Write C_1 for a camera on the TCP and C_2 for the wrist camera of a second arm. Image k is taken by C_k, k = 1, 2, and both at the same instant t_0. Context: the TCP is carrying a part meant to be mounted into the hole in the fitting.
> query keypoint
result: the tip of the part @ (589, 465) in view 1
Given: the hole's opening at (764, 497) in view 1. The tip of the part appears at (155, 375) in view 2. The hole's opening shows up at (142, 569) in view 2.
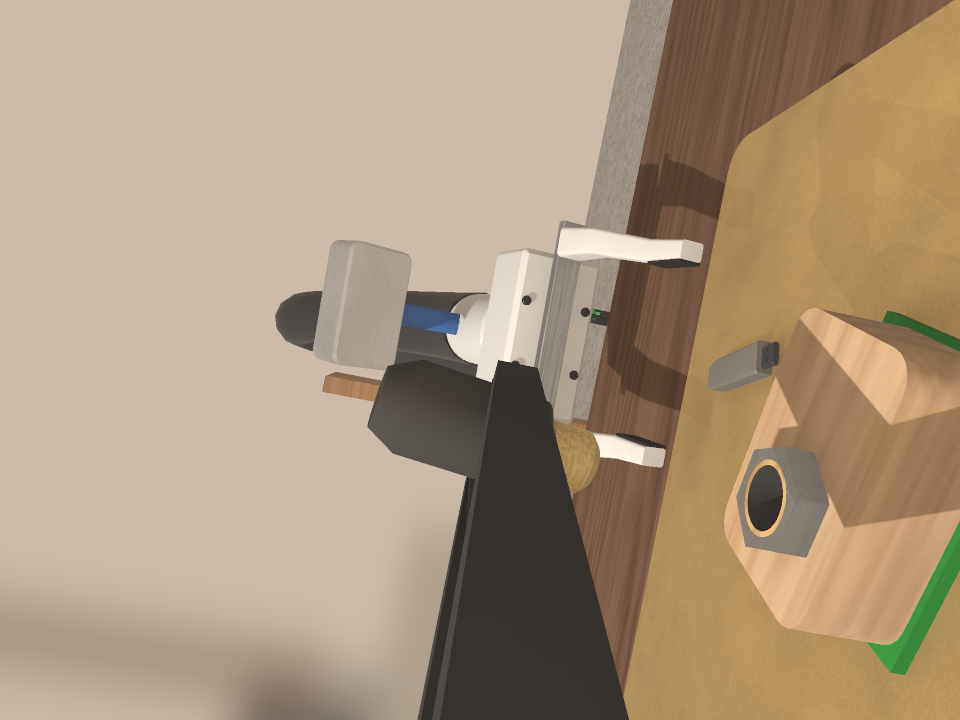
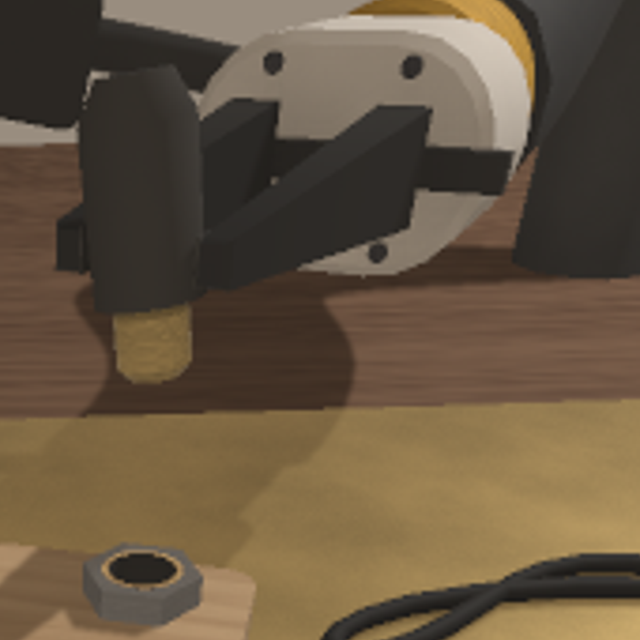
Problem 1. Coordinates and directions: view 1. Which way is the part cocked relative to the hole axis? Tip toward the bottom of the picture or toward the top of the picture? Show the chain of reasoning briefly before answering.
Tip at (589, 465)
50 mm back along its center line: (380, 397)
If it were straight, that would be at (373, 424)
The difference has a component of 27.9 px toward the top of the picture
At about 4.58 px/mm, that's 27.9 / 4.58 = 6.1 mm
Its tail end leans asin(6.1 / 50) = 7° that way, so its tip points toward the bottom of the picture
=> down
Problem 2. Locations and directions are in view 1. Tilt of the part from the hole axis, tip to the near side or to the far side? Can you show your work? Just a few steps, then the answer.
If it were straight, the part would be seen about 75° from end-on
It's seen about 69° from end-on
Its tail end leans 75 - 69 = 6° to the near side, so its tip points to the far side
=> far side
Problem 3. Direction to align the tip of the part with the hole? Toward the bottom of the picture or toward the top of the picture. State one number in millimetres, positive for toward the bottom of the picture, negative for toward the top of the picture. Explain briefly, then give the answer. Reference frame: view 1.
Tip at (589, 465), hole at (764, 497)
Gap along the axis ≈ 42.6 mm
Pushed straight in, it lands at (764, 497)
Its miss has a component of 0.0 px toward the top of the picture
Scale that way ≈ 4.31 px/mm
Offset = 0.0 / 4.31 = 0.0 mm
=> 0.0
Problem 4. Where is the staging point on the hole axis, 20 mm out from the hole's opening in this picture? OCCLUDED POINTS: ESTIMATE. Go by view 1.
(683, 482)
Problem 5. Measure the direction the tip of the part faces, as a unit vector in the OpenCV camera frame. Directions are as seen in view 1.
[0.93, 0.32, 0.17]
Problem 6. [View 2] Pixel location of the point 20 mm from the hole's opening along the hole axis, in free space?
(148, 483)
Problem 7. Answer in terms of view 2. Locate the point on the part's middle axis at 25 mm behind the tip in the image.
(145, 236)
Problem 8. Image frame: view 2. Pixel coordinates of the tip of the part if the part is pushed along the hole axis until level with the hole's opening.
(142, 569)
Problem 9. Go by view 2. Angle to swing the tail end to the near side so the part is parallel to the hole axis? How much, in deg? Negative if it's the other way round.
4
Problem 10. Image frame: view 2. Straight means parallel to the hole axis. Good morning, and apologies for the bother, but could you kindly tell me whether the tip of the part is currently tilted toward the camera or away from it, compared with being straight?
Toward
